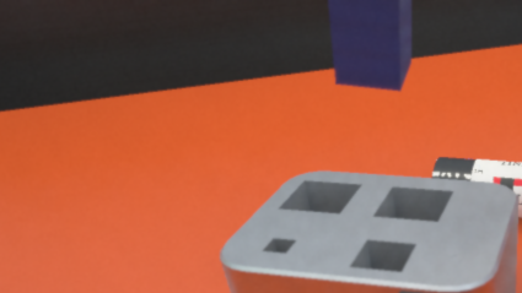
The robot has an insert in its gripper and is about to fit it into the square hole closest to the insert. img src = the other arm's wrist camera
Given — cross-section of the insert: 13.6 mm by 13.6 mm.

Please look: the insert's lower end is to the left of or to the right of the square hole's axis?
Right
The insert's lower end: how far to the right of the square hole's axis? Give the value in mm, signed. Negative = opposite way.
2.8
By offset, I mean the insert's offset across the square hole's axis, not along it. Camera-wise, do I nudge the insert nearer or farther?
farther
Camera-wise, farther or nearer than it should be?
Nearer
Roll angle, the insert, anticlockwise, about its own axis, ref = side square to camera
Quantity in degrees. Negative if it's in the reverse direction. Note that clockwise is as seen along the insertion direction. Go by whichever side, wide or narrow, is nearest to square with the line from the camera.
-13
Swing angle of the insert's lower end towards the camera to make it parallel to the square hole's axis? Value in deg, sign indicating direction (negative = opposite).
9
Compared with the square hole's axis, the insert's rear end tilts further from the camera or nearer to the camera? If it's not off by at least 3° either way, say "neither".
Nearer
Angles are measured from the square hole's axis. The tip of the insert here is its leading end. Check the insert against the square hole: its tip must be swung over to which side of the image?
Right
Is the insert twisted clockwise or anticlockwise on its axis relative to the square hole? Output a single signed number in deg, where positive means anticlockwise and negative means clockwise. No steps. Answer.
6
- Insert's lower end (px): [374, 73]
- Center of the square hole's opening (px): [383, 255]
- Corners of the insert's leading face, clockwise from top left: [350, 56], [411, 62], [400, 91], [335, 84]
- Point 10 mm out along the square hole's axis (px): [379, 221]
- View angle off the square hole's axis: 59°
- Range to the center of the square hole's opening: 16.7 cm
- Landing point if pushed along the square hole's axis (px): [394, 256]
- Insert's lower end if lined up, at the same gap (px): [361, 72]
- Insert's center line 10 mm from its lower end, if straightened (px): [369, 22]
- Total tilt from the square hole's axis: 10°
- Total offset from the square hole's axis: 3.1 mm
